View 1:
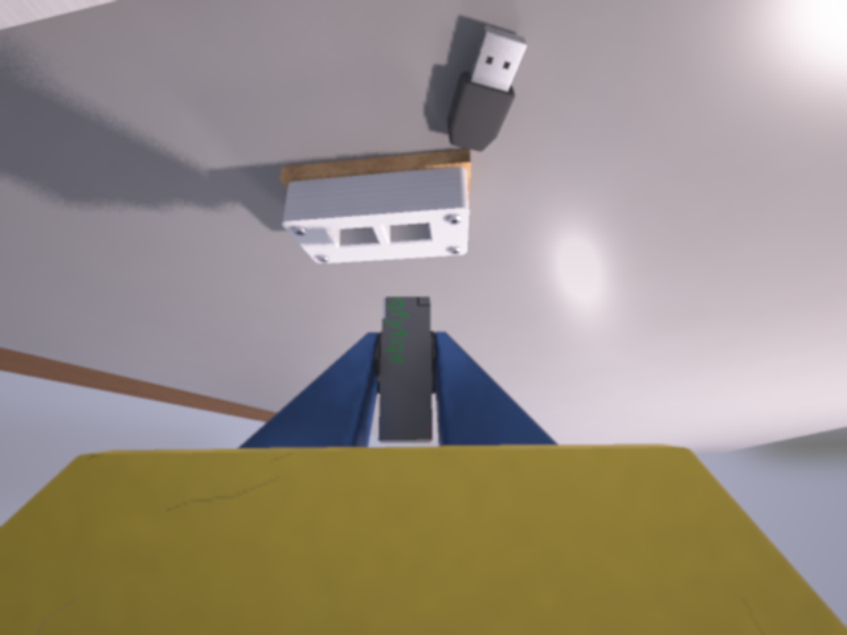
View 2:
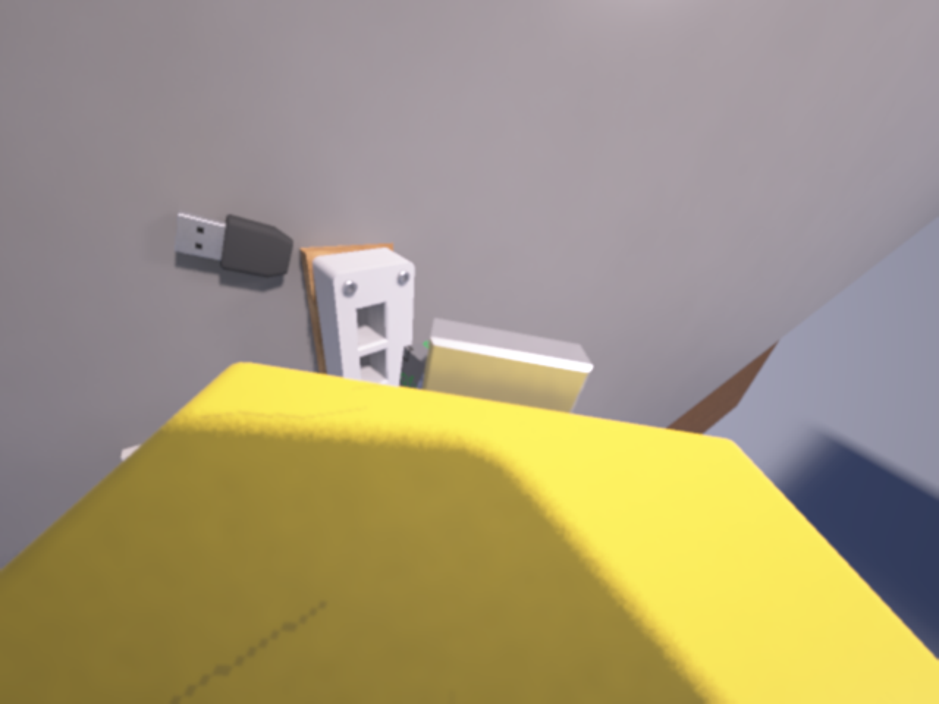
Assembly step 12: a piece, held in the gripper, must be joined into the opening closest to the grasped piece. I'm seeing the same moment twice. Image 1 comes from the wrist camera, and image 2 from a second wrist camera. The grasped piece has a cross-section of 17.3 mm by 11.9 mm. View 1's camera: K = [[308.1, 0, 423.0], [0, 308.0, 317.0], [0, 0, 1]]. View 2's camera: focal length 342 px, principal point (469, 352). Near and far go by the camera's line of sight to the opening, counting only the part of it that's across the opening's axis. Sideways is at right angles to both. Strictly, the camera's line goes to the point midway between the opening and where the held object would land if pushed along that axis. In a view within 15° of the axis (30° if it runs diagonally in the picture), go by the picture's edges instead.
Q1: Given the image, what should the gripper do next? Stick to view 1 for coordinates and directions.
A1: Roll the piece 6 degrees anticlockwise, as seen from its back end. Then guide it straight in.
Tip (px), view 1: (407, 301)
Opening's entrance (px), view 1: (408, 234)
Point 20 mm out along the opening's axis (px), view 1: (407, 278)
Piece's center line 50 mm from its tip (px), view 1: (406, 441)
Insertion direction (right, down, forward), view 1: [-0.01, -0.95, 0.31]
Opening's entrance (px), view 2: (372, 326)
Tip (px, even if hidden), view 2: (413, 362)
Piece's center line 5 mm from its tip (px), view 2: (421, 369)
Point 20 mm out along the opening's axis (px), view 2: (399, 349)
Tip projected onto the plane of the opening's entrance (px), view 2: (372, 326)
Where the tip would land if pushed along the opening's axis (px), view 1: (407, 234)
